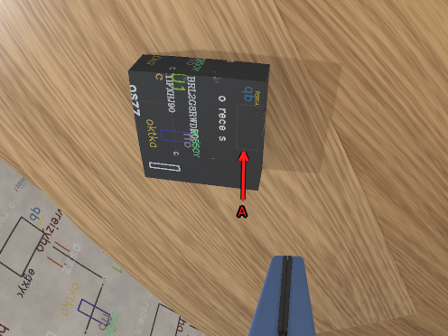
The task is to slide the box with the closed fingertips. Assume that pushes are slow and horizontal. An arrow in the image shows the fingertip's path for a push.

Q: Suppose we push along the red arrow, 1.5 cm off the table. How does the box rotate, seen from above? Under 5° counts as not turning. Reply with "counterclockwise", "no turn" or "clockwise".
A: counterclockwise
